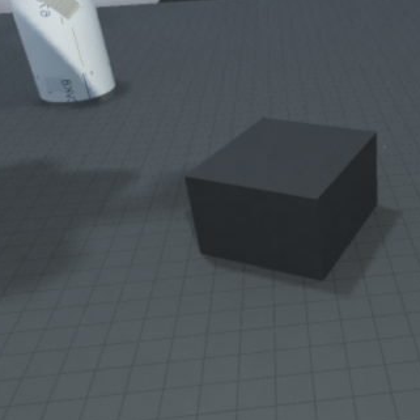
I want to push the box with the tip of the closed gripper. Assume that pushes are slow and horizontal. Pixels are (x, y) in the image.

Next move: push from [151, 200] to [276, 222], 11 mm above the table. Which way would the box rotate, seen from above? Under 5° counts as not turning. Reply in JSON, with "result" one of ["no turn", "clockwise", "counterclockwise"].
{"result": "counterclockwise"}
